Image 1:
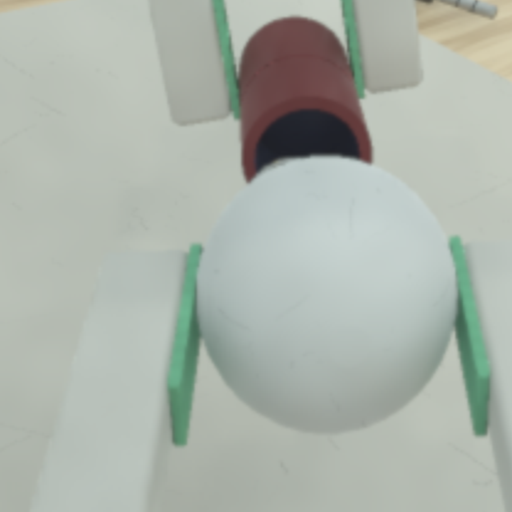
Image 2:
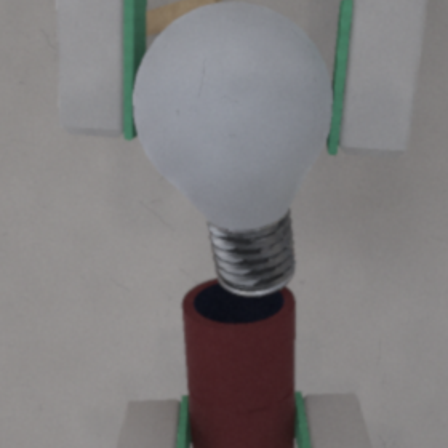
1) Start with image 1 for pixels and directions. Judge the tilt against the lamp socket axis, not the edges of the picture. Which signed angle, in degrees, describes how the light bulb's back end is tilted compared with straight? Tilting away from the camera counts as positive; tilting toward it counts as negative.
-12°
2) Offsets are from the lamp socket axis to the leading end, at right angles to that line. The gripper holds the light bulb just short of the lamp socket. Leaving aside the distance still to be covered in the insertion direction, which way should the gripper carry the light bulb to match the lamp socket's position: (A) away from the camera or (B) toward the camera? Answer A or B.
B
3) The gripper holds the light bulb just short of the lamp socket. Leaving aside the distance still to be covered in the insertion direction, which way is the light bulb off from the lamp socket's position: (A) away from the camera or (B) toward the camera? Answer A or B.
A
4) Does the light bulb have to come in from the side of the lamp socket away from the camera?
Yes
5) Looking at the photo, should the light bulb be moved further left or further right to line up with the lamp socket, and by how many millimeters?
Further right, 3.7 mm
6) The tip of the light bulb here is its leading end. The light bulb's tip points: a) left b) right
a
